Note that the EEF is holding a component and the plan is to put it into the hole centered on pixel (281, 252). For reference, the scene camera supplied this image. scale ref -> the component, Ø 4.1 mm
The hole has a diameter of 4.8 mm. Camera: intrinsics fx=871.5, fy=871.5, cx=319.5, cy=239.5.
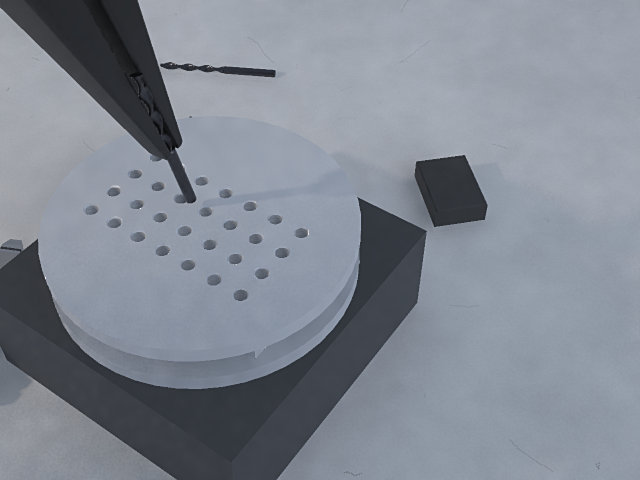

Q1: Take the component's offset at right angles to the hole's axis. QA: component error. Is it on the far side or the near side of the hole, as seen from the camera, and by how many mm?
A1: Far side, 26 mm
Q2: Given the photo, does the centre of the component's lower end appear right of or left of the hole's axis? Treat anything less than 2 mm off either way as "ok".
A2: left
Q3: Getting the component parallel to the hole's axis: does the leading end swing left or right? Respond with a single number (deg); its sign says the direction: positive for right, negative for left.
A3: -9.1
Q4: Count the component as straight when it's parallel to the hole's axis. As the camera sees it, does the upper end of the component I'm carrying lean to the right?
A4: No
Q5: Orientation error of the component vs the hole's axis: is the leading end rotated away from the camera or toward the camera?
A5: away
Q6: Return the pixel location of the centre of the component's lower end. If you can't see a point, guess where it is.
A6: (191, 199)
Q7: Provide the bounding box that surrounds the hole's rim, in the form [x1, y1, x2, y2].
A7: [274, 246, 288, 257]
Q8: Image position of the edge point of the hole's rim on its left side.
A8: (274, 252)
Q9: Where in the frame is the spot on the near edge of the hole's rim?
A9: (282, 257)
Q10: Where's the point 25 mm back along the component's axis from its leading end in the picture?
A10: (171, 155)
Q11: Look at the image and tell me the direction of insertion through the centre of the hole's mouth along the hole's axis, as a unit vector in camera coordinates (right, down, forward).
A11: [0.00, 0.67, 0.74]
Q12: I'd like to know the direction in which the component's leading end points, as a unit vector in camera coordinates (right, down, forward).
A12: [0.14, 0.55, 0.82]
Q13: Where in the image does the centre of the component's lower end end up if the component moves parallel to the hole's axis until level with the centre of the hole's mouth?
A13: (192, 206)
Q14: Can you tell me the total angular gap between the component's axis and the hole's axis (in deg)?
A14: 11.7°
